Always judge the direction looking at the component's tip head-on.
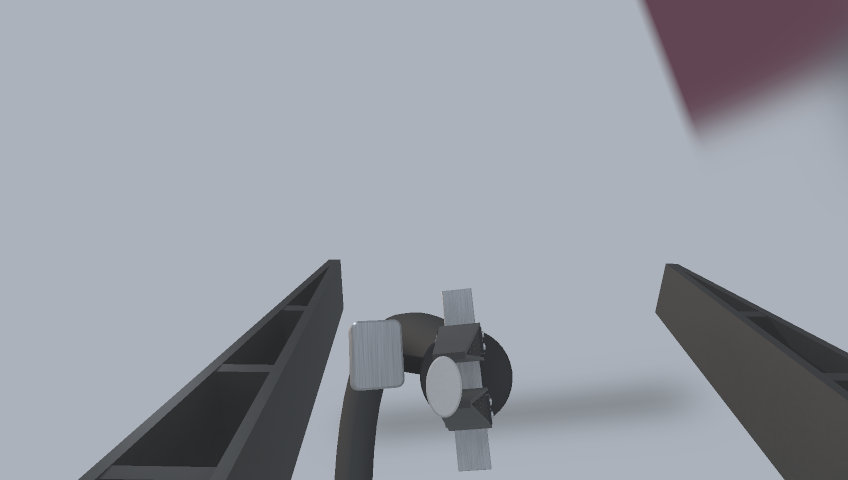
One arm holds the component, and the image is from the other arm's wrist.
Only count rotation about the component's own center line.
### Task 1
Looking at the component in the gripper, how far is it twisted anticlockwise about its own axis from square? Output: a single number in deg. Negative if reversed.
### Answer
-4
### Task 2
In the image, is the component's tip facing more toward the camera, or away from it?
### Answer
Toward
